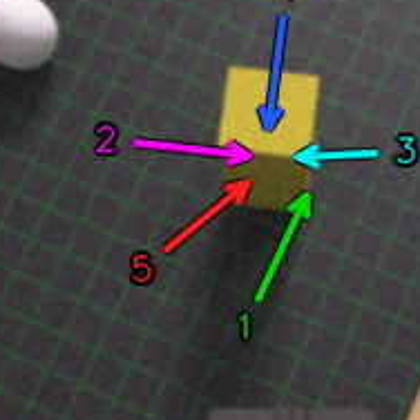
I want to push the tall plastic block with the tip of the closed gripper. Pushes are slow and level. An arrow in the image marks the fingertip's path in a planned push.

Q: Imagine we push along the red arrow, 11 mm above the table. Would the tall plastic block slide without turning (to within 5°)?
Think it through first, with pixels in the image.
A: The push goes from (166, 249) to (246, 183).
In the image, it goes mostly right.
The center of mass is at (271, 146). Projected to the push's height, it's at (272, 167).
The push's line passes through the center of mass.
Pushing right, through the center of mass, slides it with almost no turn.
Answer: Yes.
